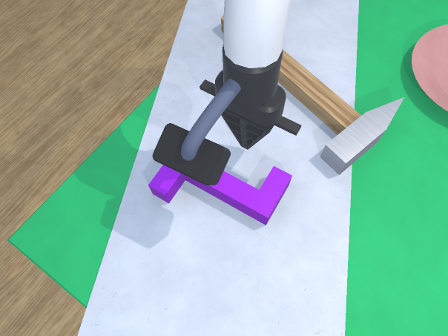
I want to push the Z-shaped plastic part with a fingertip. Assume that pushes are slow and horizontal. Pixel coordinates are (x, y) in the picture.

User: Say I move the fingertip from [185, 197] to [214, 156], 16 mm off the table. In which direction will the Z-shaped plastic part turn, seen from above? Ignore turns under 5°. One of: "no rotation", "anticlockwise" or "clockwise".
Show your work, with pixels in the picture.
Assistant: In the picture, it goes mostly up.
The center of mass is at [220, 184].
The push's line passes left of the center of mass.
Pushing up, left of the center of mass, turns it clockwise.
Answer: clockwise
